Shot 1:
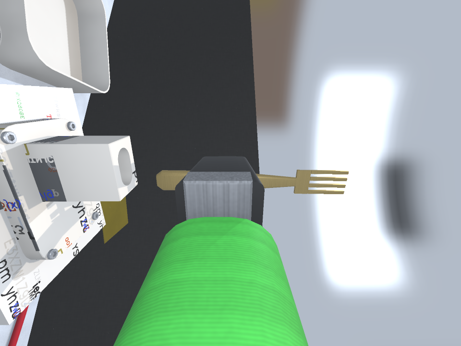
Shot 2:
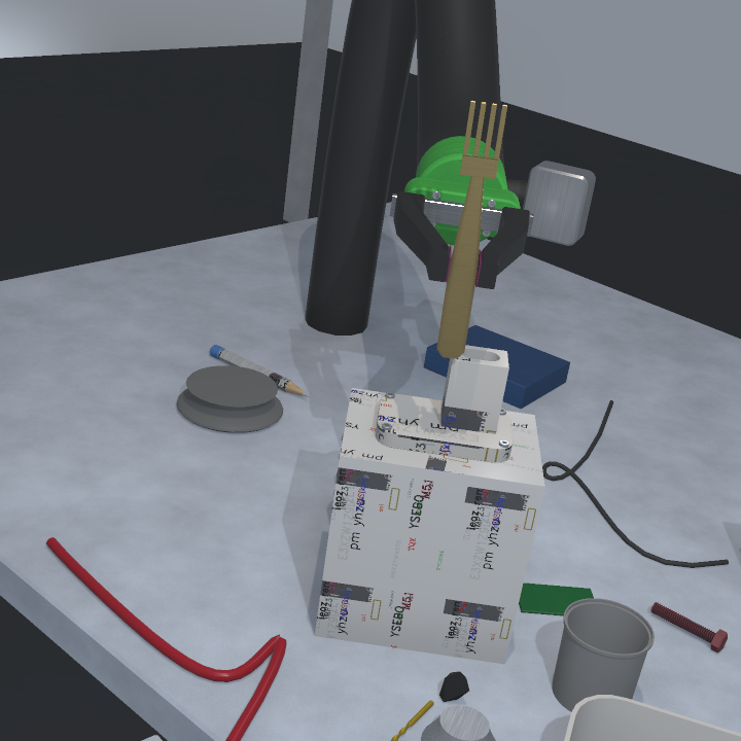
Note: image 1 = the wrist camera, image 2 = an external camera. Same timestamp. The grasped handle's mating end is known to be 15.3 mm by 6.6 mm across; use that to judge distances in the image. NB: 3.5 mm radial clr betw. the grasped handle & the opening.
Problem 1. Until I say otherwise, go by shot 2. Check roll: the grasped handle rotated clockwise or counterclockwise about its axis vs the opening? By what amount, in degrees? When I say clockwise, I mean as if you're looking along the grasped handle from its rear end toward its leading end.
0 degrees

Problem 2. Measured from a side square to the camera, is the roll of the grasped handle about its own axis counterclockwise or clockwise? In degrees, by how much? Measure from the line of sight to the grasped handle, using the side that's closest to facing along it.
3 degrees counterclockwise

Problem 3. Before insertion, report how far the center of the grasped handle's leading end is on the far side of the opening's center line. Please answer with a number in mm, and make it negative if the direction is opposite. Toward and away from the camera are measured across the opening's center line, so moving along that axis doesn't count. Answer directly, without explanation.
-27.8

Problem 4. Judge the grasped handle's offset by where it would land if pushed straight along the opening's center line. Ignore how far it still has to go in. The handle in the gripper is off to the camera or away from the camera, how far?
To the camera, 27.8 mm.

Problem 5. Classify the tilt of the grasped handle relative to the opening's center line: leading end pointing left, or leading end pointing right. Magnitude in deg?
1 degree right

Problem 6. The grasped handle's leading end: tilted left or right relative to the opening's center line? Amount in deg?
1 degree right
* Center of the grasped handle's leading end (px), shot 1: [157, 180]
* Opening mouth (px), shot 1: [125, 166]
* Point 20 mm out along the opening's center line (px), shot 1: [160, 166]
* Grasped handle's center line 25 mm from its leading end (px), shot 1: [191, 180]
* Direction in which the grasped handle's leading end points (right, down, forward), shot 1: [-1.00, -0.01, -0.02]
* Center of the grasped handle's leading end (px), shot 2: [449, 356]
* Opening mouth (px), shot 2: [480, 355]
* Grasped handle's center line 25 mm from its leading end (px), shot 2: [456, 314]
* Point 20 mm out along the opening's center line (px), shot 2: [486, 323]
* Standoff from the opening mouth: 7.6 mm
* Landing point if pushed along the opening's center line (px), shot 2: [447, 369]
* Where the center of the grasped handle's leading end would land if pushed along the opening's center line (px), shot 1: [147, 180]

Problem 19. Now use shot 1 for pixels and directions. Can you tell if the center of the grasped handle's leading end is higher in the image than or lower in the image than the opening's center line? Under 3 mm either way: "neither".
Lower

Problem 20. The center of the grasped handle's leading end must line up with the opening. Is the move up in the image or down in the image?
Up
